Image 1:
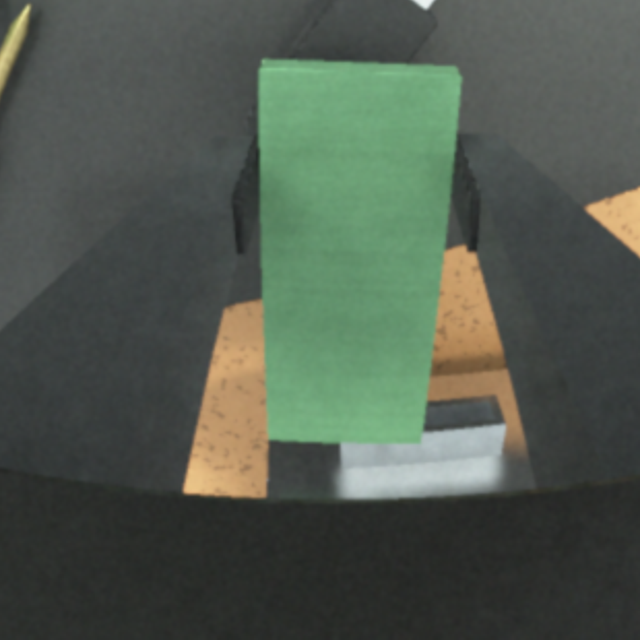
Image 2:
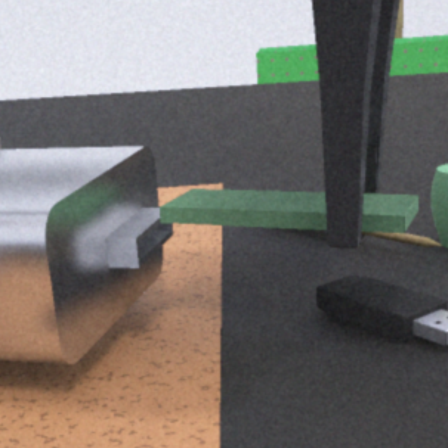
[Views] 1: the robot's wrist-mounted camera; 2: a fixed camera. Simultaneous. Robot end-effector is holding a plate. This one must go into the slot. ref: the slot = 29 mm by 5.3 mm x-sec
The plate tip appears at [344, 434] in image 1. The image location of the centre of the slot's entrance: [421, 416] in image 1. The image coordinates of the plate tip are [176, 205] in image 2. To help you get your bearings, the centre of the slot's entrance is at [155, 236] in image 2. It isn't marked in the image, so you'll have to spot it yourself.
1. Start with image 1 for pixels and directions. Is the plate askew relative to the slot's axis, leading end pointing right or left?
left
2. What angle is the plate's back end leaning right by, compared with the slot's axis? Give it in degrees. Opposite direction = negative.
3
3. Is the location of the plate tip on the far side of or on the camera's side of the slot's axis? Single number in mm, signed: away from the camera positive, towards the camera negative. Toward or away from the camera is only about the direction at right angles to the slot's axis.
-7.3
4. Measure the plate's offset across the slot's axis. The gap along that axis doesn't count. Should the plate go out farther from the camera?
Yes
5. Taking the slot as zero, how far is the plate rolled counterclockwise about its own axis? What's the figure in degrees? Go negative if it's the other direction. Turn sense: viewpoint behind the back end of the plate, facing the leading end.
-4
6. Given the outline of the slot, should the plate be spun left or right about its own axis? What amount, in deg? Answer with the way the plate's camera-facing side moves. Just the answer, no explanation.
right, 4 degrees
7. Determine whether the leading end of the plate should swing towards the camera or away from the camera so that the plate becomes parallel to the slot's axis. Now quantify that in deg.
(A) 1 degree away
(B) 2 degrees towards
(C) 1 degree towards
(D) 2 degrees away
D
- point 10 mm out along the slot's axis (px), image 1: [423, 381]
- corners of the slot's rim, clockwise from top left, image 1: [348, 412], [489, 401], [495, 418], [349, 431]
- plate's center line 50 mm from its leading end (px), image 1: [354, 207]
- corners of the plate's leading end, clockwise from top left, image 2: [159, 206], [191, 188], [192, 203], [160, 222]
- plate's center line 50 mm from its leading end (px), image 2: [333, 210]
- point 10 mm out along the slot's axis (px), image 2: [187, 236]
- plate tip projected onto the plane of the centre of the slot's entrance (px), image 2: [170, 205]
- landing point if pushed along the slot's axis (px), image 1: [344, 441]
